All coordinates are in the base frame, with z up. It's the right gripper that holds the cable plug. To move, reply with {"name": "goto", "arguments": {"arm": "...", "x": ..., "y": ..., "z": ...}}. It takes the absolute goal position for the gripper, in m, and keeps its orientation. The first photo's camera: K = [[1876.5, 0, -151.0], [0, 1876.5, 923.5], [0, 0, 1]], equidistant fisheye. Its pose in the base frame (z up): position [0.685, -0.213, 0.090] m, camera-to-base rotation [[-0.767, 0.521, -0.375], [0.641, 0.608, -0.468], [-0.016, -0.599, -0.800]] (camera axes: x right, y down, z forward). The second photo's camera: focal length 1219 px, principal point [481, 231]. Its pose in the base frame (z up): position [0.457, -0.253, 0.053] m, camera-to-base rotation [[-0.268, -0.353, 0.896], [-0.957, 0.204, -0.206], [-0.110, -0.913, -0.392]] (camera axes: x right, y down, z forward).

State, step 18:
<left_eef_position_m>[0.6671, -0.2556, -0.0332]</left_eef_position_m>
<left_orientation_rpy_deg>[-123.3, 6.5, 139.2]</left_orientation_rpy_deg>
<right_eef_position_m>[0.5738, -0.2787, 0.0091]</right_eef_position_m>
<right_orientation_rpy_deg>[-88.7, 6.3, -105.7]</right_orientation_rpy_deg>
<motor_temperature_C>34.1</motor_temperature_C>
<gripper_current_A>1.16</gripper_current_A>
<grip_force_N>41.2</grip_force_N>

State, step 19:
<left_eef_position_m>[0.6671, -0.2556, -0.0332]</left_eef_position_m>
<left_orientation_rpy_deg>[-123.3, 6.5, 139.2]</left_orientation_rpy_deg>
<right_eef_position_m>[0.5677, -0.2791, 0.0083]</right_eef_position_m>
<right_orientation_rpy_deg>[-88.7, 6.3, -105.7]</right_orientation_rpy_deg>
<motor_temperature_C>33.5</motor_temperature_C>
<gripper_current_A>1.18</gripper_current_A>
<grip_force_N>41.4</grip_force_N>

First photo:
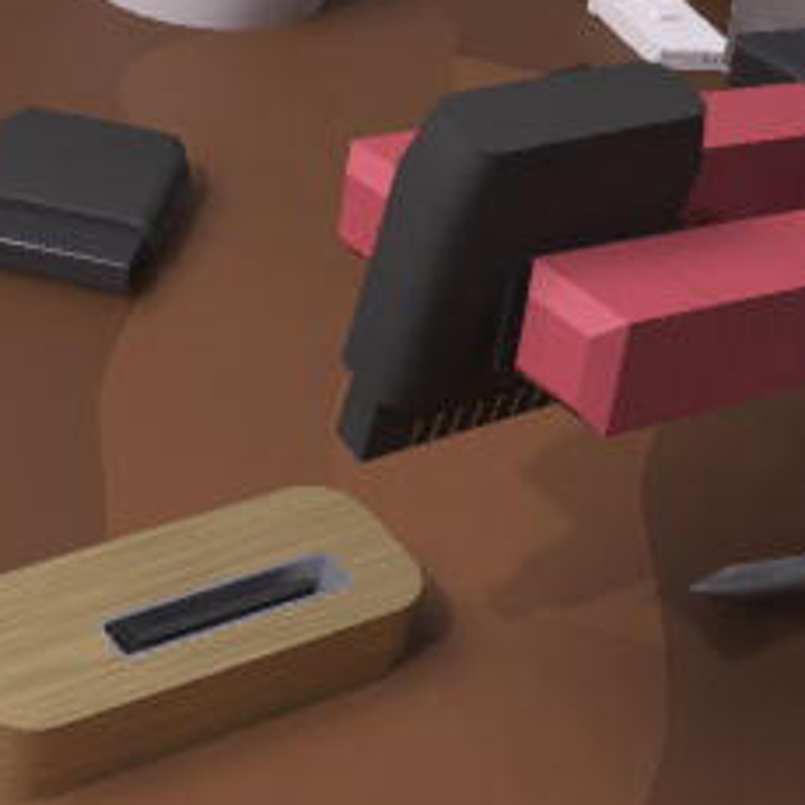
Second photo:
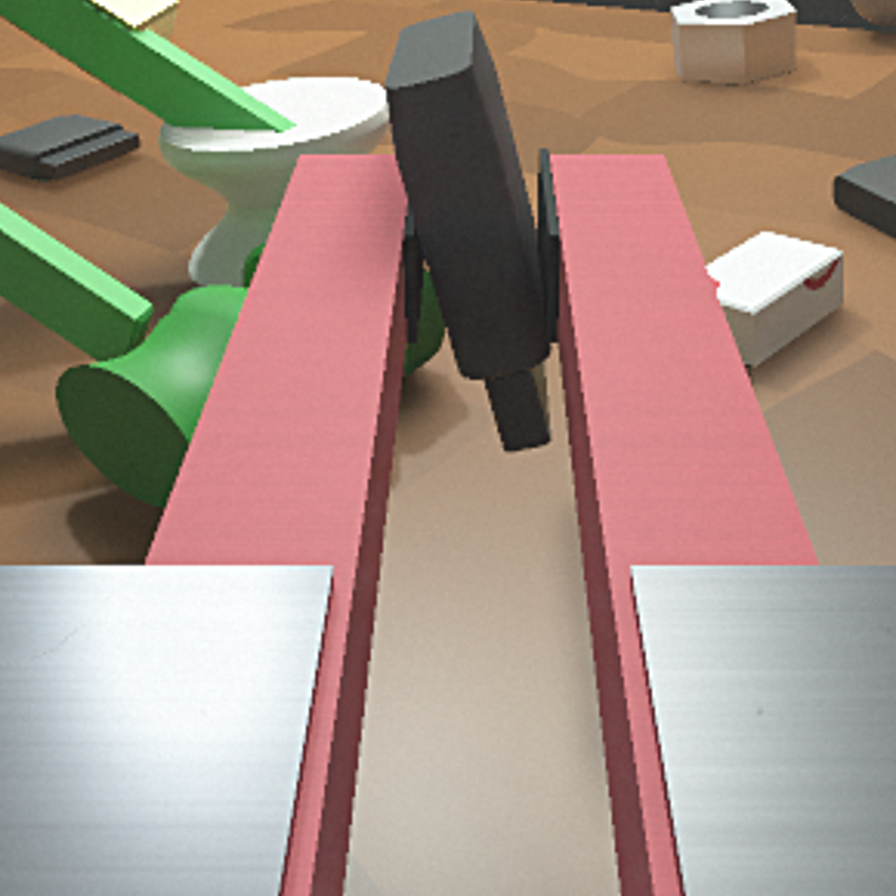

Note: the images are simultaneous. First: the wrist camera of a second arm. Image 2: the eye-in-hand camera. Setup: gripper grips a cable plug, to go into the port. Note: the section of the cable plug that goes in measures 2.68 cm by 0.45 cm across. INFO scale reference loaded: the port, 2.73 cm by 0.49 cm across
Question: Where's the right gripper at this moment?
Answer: [0.5677, -0.2791, 0.0083]
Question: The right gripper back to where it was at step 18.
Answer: {"name": "goto", "arguments": {"arm": "right", "x": 0.5738, "y": -0.2787, "z": 0.0091}}
